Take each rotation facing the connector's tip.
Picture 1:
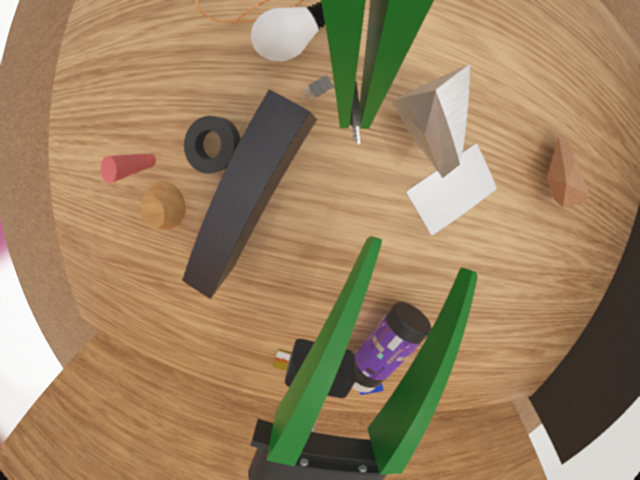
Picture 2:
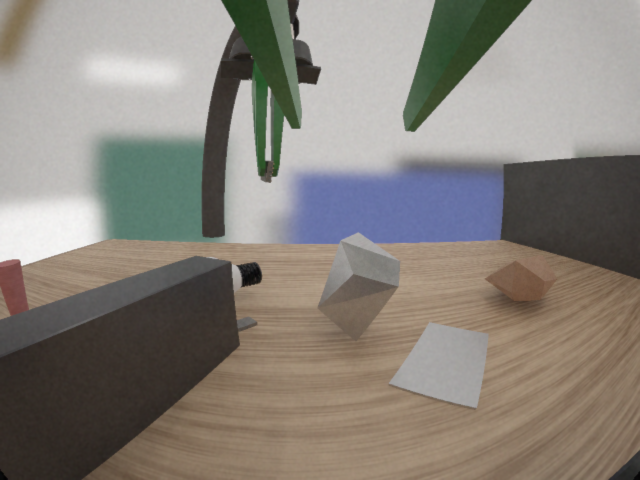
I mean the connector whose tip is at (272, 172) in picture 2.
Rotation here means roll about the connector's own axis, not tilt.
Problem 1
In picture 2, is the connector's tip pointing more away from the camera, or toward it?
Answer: Toward
